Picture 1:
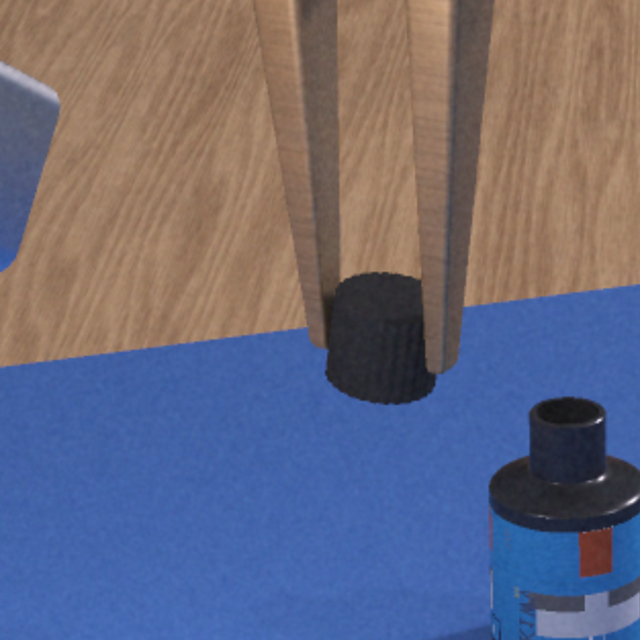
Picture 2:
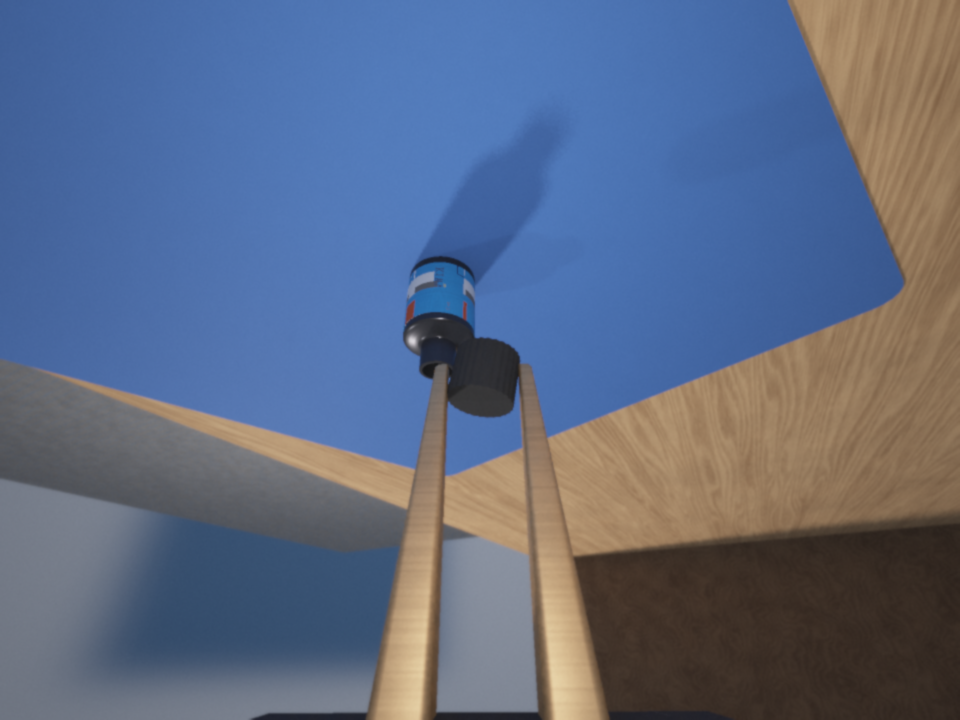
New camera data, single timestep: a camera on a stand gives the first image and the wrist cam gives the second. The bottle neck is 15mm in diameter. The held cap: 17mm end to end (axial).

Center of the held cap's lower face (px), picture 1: [380, 377]
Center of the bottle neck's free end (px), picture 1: [567, 411]
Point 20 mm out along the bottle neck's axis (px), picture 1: [566, 316]
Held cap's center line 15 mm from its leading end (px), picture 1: [389, 306]
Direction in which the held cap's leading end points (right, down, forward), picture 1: [-0.10, 0.84, 0.53]
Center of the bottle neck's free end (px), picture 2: [437, 371]
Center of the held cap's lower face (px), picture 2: [488, 356]
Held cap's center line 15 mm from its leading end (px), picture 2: [480, 396]
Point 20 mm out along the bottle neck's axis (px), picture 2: [434, 415]
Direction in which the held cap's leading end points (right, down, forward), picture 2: [0.17, -0.83, 0.53]
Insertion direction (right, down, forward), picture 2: [-0.01, -0.83, 0.55]
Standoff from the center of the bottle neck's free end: 1.57 cm
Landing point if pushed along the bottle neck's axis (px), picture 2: [487, 318]
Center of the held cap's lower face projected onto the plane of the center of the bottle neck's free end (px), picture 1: [382, 453]
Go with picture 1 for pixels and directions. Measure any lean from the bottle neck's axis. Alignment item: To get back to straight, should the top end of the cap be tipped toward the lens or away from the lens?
The top end should be tipped 5° away from the lens.
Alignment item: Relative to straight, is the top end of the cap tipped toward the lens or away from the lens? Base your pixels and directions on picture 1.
The top end is tipped 5° toward the lens.
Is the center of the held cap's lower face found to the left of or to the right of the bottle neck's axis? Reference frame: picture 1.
Left
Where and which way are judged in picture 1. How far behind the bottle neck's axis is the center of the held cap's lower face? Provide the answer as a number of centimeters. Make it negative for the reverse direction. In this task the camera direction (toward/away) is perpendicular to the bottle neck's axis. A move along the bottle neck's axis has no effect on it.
-1.75
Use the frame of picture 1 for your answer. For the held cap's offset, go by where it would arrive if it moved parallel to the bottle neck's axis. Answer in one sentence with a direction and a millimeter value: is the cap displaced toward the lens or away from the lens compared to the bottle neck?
It is displaced 17.5 mm toward the lens.
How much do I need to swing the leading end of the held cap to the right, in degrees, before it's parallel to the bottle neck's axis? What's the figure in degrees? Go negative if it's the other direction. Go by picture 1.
9
